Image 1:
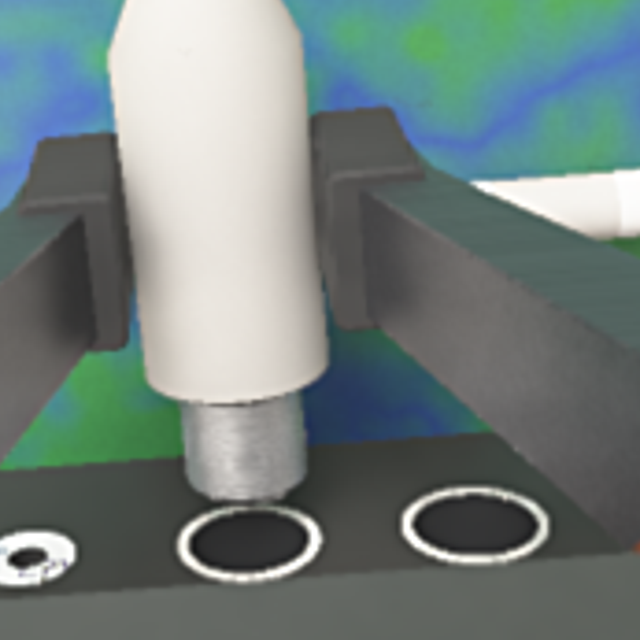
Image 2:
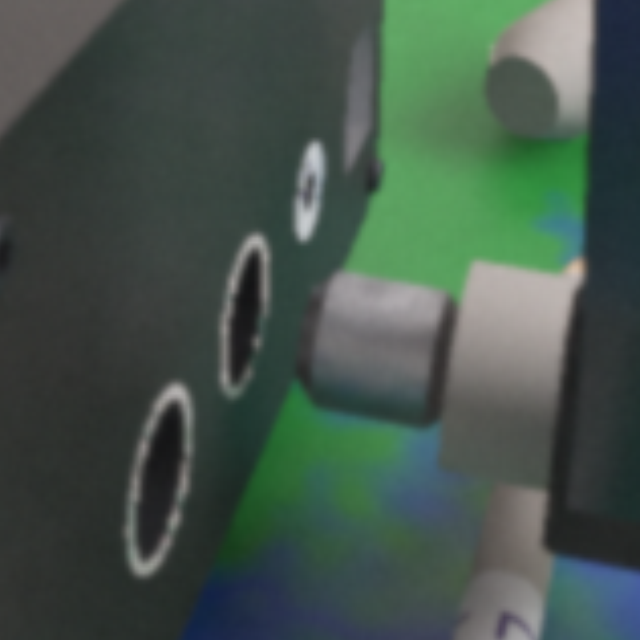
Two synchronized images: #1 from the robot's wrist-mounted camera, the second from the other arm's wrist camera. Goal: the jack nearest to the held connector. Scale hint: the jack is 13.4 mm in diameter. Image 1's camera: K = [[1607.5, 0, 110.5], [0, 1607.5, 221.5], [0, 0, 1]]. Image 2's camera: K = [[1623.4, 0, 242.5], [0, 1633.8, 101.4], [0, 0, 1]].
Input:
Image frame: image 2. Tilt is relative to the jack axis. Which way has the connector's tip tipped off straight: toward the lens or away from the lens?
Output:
Toward the lens, by 2°.

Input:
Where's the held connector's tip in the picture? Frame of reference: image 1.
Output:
(249, 486)

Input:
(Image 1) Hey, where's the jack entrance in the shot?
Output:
(248, 541)

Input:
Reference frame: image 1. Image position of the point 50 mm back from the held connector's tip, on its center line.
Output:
(202, 22)

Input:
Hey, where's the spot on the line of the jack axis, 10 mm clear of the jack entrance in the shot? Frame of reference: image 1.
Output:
(241, 458)

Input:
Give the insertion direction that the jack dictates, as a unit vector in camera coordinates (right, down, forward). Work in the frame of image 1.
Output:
[0.11, 0.94, 0.33]

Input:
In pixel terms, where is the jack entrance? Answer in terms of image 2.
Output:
(245, 315)

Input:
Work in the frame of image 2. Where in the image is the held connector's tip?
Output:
(307, 335)

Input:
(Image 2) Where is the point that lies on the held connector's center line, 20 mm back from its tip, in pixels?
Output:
(524, 377)

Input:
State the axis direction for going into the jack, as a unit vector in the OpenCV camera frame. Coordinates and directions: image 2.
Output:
[-0.96, -0.12, 0.26]

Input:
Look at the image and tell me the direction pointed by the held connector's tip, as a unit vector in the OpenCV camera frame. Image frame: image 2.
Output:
[-0.96, -0.15, 0.23]

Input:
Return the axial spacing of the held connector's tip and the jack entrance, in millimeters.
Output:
6.2 mm

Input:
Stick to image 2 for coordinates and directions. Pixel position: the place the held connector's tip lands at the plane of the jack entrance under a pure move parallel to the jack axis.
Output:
(243, 324)

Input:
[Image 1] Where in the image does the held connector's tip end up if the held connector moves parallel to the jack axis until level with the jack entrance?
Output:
(253, 537)
